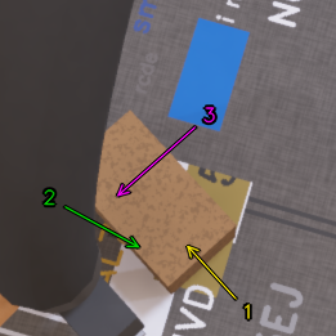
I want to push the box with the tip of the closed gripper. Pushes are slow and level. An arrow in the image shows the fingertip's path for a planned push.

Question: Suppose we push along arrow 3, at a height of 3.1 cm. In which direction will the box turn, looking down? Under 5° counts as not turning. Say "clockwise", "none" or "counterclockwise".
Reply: counterclockwise
